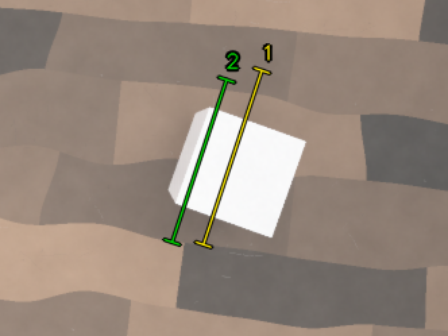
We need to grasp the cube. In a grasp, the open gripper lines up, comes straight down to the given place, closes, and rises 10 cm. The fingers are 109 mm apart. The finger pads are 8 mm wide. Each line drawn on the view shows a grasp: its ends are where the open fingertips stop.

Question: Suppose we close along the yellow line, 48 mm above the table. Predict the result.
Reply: It's held firmly, and lifts cleanly.
